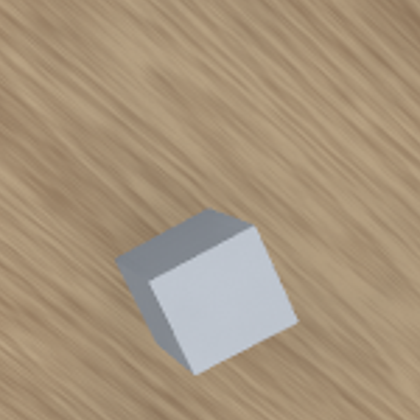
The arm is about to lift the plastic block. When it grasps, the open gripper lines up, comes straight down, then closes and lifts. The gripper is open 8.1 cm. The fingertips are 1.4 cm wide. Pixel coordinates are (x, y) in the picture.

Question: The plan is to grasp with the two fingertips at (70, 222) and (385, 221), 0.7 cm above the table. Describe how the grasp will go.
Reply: A finger catches its edge, and pushes it aside.
